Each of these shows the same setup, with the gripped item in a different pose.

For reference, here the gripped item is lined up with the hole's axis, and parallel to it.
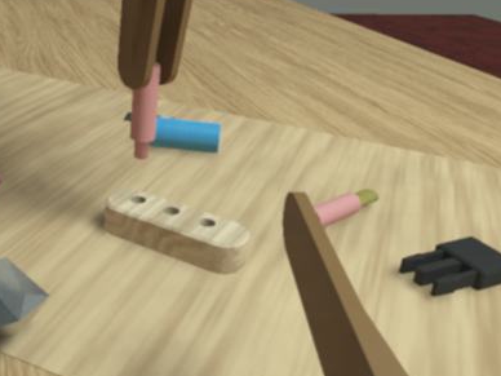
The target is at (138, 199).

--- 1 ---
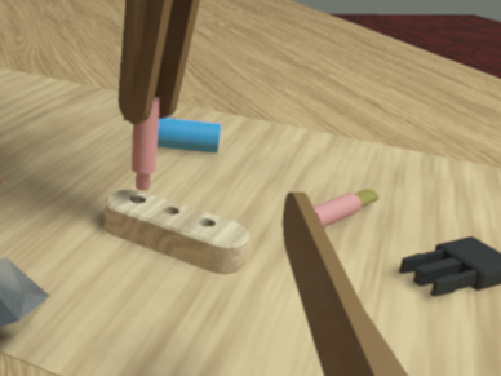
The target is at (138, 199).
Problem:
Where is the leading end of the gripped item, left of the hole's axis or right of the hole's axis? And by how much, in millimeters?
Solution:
1.7 mm right
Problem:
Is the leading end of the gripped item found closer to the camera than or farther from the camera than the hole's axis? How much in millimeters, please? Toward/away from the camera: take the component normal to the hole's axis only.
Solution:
0.3 mm closer
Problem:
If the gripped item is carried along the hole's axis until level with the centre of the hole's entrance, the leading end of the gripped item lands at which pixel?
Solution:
(141, 200)
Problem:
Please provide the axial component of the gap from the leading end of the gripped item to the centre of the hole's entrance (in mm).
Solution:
6.2

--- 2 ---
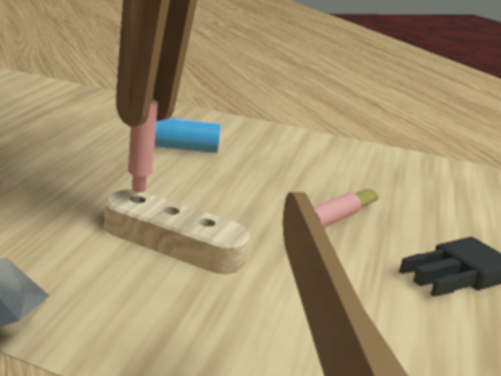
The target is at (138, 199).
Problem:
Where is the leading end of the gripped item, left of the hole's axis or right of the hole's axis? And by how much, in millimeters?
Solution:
0.1 mm left
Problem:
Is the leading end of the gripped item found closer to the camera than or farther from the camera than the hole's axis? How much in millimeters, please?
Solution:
0.1 mm farther
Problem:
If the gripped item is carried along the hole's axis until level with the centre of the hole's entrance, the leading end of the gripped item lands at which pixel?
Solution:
(137, 199)
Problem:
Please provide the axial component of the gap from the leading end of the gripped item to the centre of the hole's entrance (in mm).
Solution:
5.0

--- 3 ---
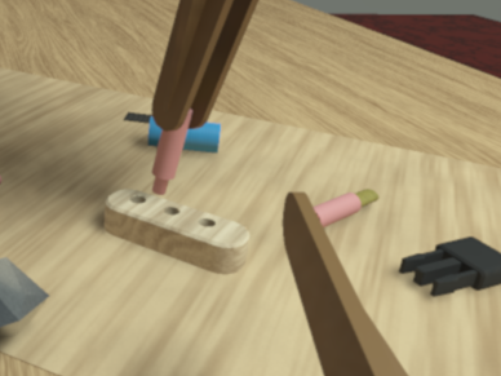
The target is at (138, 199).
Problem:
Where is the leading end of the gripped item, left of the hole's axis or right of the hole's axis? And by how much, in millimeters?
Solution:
9.0 mm right
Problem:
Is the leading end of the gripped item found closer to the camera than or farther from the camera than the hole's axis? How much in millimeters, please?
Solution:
6.0 mm farther
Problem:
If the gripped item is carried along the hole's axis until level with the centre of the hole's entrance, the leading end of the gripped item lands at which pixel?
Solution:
(158, 195)
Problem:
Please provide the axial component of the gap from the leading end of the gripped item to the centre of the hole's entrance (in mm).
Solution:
1.7

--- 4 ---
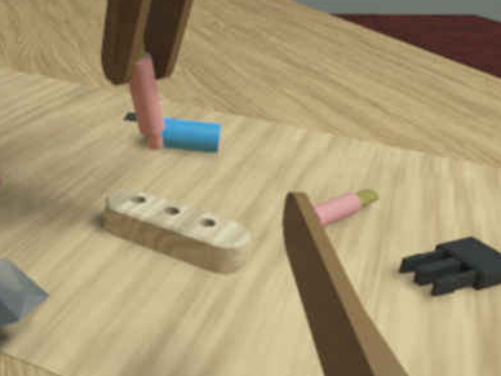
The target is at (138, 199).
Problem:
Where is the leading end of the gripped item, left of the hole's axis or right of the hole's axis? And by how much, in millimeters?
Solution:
6.0 mm right
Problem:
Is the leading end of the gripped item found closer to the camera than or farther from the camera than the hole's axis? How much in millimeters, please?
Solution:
6.4 mm closer
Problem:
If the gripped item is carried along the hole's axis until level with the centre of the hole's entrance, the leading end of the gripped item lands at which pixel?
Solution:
(151, 207)
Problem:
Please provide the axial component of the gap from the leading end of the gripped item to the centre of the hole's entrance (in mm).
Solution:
29.0
